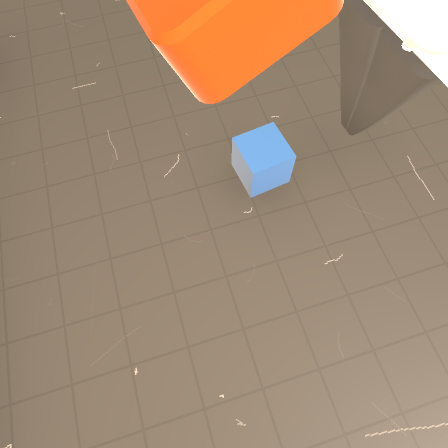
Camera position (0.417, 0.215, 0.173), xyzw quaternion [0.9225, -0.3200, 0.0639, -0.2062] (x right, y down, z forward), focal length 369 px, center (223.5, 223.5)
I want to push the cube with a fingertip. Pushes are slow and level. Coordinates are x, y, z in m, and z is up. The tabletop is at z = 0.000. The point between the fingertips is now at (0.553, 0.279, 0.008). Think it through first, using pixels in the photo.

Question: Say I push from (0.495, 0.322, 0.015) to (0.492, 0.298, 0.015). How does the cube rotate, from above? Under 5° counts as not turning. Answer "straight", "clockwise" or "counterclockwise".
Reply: Center of mass: (261, 160)
Path: (219, 124) to (242, 157)
Looking along the push, its line passes 0.009 m right of the center of mass.
Pushing on the right turns it counterclockwise.
Answer: counterclockwise
